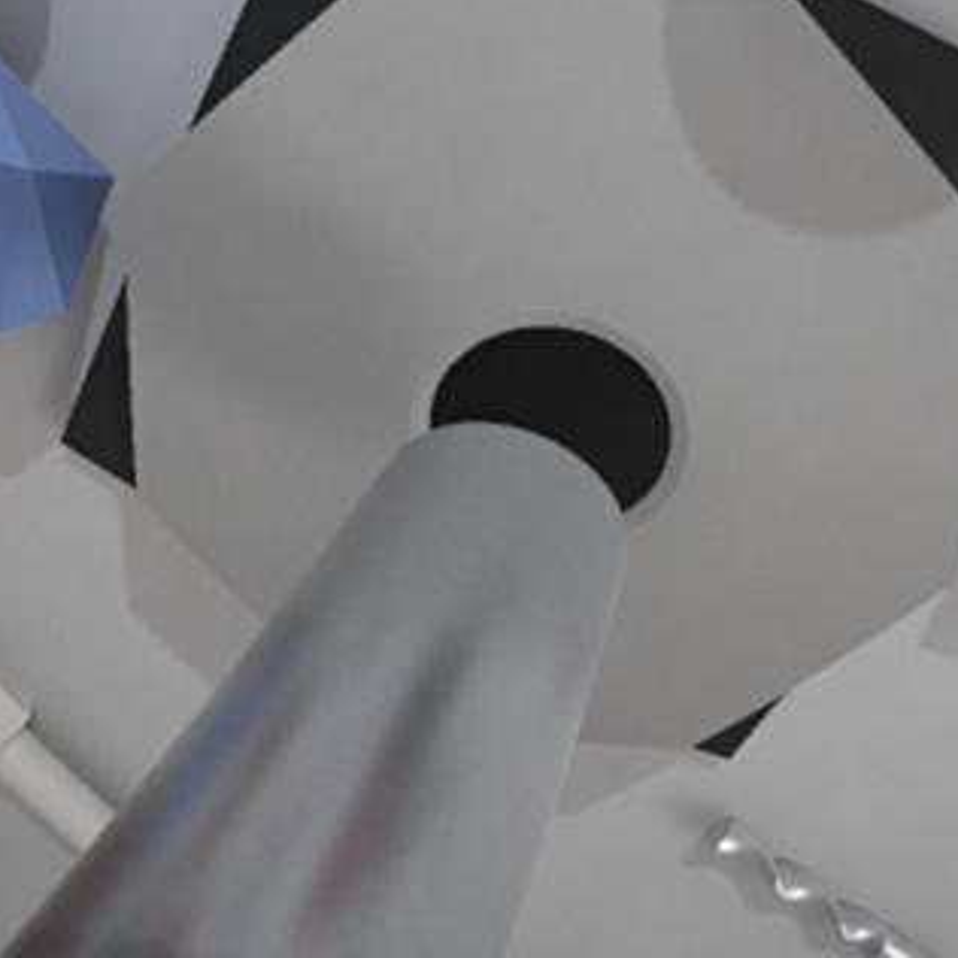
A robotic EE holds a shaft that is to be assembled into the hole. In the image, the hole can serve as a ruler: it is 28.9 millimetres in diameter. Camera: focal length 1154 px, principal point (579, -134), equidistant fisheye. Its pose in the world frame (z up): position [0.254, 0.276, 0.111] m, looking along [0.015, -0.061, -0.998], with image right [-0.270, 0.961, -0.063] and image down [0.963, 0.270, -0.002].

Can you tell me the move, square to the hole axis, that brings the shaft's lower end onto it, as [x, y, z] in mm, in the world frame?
[-5.5, 2.9, 0.0]

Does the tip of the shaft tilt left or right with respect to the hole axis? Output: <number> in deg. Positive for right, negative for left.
7

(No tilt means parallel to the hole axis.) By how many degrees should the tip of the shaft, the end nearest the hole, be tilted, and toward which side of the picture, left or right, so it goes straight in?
7° to the left

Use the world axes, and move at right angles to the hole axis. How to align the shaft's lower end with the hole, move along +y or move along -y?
+y

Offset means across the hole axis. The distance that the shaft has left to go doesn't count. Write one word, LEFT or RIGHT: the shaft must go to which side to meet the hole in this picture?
RIGHT

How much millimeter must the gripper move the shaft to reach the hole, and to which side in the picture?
3.3 mm to the right

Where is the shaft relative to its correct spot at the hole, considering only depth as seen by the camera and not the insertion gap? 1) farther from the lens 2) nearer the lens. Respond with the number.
1

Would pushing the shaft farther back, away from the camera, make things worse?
Yes

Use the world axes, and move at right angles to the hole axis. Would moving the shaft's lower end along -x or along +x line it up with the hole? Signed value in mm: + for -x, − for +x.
5.5

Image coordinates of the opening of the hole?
(548, 437)

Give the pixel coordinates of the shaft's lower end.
(496, 536)

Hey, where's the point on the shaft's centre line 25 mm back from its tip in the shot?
(427, 674)

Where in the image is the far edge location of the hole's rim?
(526, 534)

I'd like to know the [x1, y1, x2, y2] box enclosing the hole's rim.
[427, 329, 671, 536]

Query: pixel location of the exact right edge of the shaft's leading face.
(625, 570)

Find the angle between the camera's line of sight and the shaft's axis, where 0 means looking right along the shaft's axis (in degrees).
36

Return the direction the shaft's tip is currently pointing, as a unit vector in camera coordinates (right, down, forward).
[0.18, 0.01, 0.98]

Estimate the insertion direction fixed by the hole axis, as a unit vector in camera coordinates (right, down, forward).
[0.06, 0.00, 1.00]

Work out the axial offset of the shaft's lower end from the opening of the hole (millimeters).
15.5

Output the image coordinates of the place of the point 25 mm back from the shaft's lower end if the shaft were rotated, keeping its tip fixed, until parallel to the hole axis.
(460, 679)

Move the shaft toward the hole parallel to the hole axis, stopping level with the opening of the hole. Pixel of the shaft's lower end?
(512, 468)
